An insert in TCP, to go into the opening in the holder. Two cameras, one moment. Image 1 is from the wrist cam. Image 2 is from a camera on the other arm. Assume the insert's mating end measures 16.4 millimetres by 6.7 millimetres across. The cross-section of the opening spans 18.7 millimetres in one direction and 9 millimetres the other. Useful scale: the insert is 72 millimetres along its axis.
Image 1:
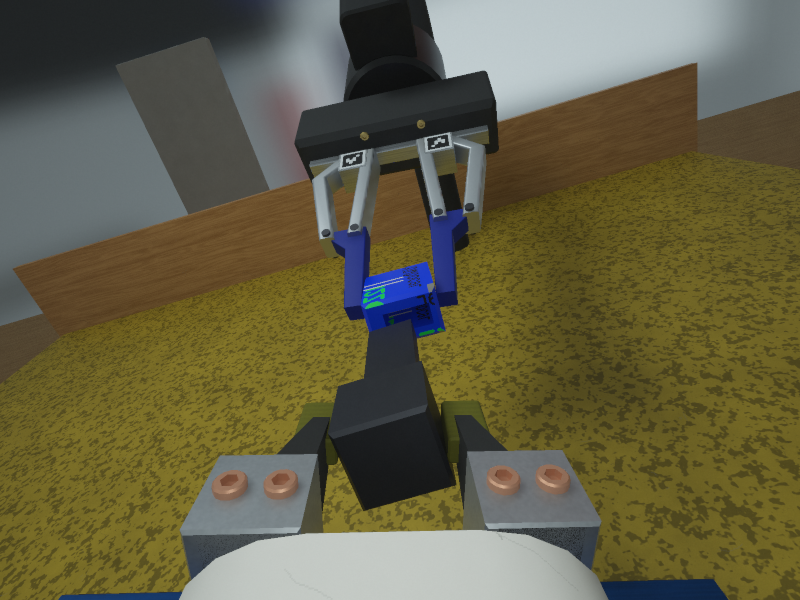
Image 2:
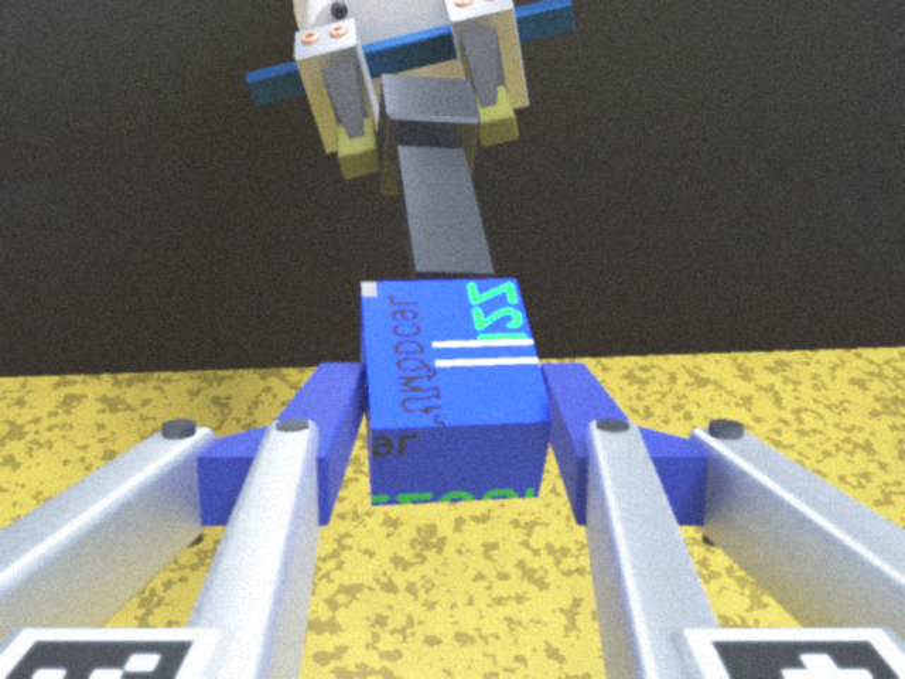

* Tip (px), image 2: [453, 284]
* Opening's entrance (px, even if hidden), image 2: [426, 315]
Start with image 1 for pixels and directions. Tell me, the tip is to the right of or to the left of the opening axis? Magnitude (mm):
Left, 6.4 mm
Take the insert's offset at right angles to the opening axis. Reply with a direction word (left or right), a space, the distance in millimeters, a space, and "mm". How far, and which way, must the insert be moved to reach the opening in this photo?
right 6.4 mm
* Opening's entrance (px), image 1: [408, 319]
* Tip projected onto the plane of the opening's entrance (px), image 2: [459, 315]
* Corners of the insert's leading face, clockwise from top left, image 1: [368, 332], [410, 318], [416, 334], [374, 347]
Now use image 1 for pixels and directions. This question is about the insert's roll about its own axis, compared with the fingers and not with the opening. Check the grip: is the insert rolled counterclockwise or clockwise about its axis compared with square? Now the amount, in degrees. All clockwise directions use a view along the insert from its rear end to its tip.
Counterclockwise, 18°
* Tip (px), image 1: [392, 333]
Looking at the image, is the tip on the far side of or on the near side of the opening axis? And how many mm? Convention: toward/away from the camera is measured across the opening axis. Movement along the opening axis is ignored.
Far side, 1.5 mm
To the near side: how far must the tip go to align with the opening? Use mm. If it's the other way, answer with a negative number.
1.5
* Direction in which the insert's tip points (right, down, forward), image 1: [-0.03, -0.33, 0.94]
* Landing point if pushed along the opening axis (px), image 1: [392, 323]
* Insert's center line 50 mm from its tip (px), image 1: [393, 407]
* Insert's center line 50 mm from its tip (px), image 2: [429, 159]
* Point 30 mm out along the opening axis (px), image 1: [411, 352]
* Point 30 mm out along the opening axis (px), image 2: [413, 228]
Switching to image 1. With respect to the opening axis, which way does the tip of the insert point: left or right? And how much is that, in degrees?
0°
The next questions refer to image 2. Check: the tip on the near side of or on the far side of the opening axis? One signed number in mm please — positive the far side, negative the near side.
1.3
